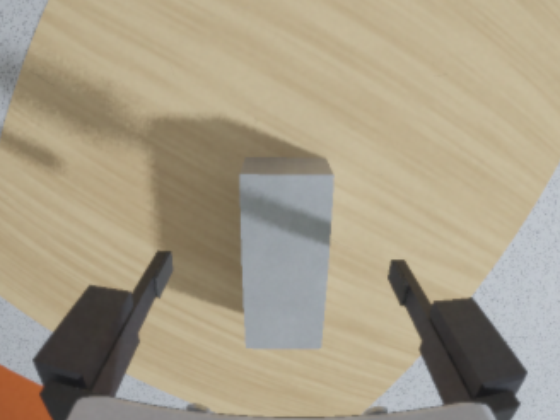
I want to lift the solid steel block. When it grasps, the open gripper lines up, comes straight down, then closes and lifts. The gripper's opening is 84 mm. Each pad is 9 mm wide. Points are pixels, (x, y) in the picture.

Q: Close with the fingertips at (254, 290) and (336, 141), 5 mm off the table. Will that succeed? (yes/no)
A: no
